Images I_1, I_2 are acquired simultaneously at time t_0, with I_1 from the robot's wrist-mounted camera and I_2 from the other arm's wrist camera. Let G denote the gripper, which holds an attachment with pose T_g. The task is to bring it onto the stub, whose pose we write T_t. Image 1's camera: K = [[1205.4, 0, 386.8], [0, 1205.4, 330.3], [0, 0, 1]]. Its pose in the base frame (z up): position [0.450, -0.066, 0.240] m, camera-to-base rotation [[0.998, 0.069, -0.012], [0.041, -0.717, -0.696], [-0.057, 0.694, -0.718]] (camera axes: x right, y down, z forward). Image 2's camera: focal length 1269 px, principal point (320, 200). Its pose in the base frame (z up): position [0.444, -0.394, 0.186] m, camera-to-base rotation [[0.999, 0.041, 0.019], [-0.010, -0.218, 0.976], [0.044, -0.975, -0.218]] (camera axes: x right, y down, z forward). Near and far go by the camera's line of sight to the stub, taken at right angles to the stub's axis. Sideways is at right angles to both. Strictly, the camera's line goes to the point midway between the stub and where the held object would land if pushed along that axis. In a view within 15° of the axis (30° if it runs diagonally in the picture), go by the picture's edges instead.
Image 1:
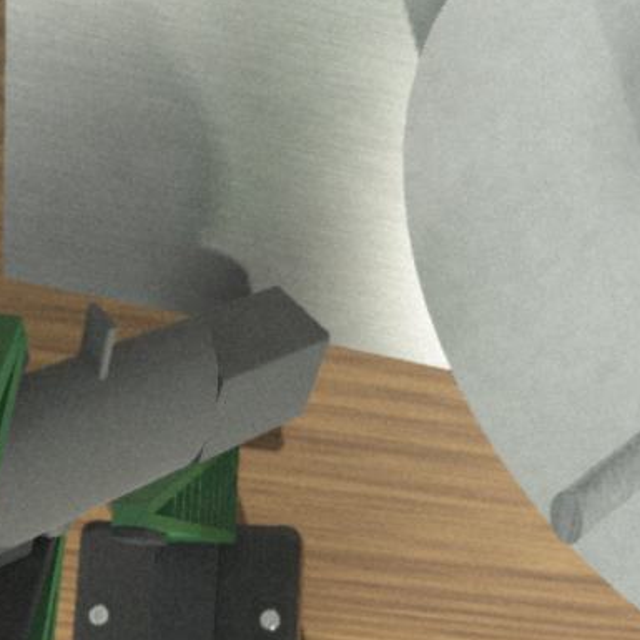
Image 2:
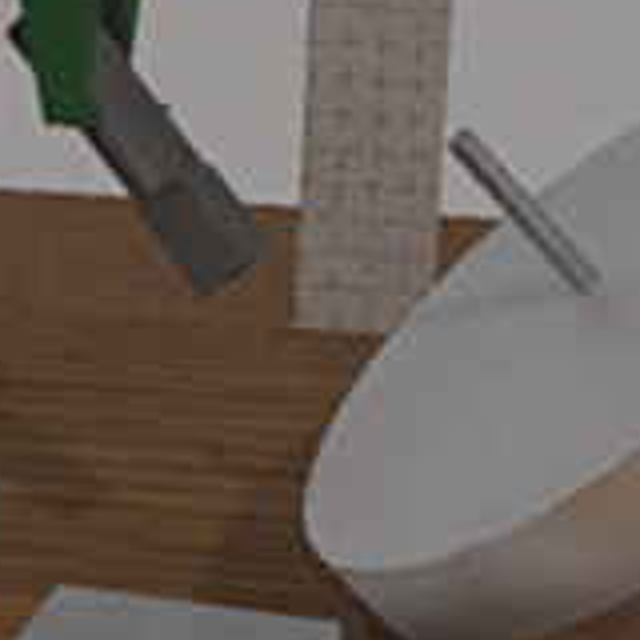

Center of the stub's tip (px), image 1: (566, 518)
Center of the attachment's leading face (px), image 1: (290, 350)
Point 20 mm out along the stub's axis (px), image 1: (446, 612)
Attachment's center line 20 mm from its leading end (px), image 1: (172, 399)
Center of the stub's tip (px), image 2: (458, 138)
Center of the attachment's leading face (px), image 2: (240, 271)
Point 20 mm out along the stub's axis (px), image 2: (379, 50)
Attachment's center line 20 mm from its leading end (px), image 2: (170, 180)
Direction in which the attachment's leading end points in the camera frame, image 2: [0.61, 0.79, -0.06]
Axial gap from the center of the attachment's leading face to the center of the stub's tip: 7.7 mm
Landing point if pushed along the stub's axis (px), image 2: (270, 302)
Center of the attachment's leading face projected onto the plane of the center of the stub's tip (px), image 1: (333, 325)

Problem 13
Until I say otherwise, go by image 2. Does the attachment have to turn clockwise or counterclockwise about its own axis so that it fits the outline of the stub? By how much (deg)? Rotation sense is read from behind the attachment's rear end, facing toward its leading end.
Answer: 7° counterclockwise

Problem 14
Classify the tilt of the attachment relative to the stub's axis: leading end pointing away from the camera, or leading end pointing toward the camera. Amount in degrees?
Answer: 13° toward

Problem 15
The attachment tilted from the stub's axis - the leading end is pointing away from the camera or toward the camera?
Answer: Toward

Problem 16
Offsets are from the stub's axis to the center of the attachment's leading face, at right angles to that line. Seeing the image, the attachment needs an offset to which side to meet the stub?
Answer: The right

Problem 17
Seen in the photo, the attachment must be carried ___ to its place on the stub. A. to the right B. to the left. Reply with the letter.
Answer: A
